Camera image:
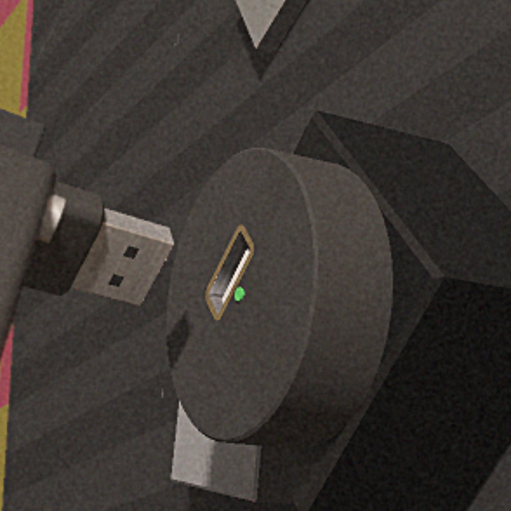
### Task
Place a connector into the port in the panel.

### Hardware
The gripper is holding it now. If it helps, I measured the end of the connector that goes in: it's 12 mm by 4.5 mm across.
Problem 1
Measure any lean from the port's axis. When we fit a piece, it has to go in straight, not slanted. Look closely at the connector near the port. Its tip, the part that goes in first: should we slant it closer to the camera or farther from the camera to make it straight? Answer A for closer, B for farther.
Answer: B
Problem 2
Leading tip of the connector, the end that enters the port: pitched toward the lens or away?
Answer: Toward the lens
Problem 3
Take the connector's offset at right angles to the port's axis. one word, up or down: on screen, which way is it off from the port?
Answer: down
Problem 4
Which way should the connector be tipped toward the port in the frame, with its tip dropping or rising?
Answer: rising
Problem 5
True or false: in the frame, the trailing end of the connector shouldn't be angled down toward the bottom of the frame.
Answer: False
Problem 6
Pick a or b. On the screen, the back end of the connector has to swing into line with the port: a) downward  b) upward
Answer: a
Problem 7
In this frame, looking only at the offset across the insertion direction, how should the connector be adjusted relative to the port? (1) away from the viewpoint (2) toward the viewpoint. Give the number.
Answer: 2
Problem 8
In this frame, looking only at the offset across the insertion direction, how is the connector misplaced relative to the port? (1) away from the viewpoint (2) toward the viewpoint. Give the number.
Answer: 1
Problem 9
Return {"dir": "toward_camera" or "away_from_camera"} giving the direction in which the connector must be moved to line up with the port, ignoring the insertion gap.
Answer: {"dir": "toward_camera"}
